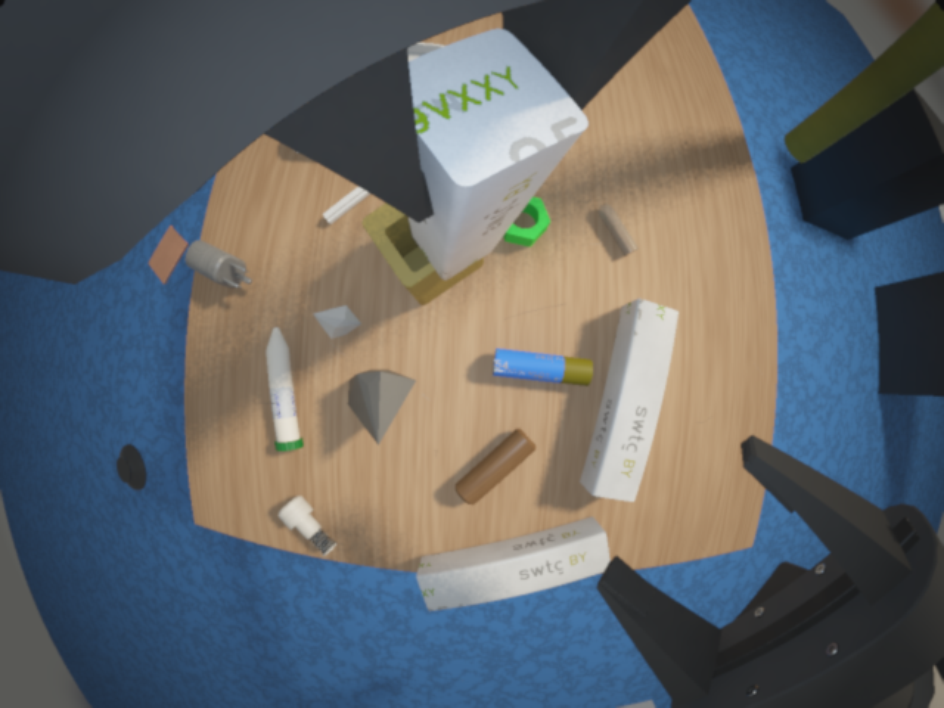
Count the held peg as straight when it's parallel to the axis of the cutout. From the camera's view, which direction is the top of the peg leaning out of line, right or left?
Right

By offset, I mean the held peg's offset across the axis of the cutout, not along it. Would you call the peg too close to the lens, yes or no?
Yes

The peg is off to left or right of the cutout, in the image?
Right

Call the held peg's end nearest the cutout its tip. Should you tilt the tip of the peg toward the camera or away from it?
toward

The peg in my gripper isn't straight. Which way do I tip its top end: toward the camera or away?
Away from the camera.
